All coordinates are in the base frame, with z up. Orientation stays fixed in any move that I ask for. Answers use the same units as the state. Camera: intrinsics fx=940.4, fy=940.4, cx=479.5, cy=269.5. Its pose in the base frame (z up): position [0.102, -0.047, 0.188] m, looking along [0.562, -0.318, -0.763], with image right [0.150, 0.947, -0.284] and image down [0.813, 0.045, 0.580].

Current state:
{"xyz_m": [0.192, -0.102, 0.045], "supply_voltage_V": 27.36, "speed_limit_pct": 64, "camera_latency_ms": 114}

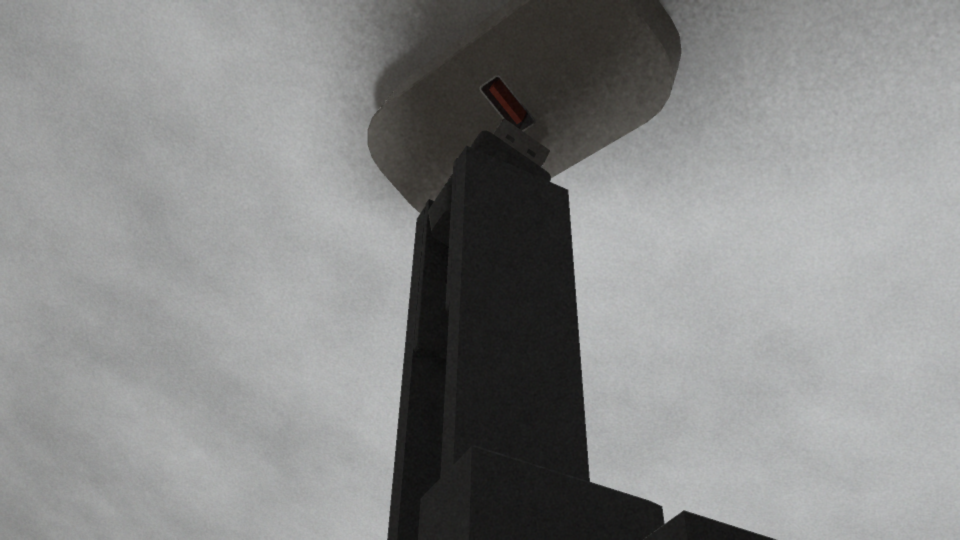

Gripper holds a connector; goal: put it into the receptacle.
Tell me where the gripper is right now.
[0.192, -0.102, 0.045]

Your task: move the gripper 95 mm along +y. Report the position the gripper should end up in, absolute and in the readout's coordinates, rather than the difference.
[0.192, -0.007, 0.045]

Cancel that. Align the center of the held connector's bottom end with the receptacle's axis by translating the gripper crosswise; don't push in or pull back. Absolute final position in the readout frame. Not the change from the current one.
[0.186, -0.106, 0.045]
